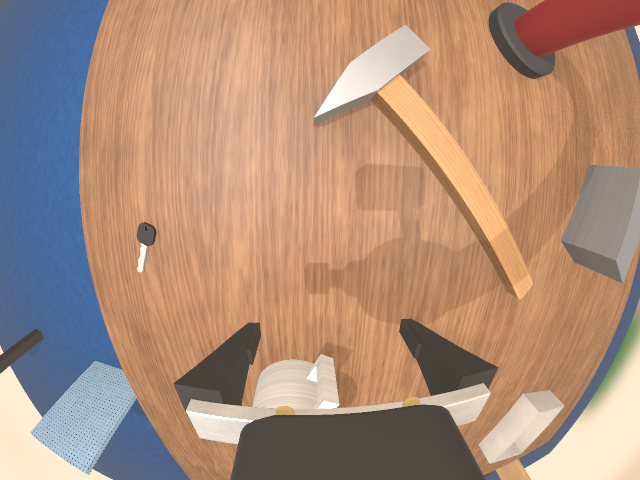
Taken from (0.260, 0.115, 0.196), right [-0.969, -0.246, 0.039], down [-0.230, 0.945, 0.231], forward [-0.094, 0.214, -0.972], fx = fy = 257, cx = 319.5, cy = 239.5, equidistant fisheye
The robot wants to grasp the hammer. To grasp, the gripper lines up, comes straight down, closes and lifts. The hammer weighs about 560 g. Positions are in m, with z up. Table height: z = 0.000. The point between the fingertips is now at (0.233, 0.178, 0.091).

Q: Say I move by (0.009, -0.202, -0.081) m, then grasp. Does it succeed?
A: No

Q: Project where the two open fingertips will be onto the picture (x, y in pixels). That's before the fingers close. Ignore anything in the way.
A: (332, 23) and (414, 33)
